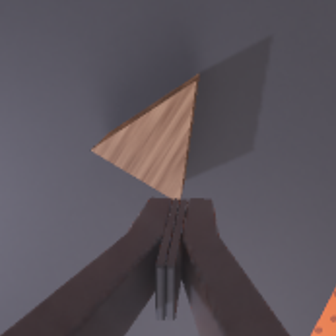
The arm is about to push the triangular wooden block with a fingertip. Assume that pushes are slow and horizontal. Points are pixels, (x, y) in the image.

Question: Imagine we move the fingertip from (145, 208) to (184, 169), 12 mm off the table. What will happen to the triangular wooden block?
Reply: It slides, and turns counterclockwise by about 30° (seen from above).
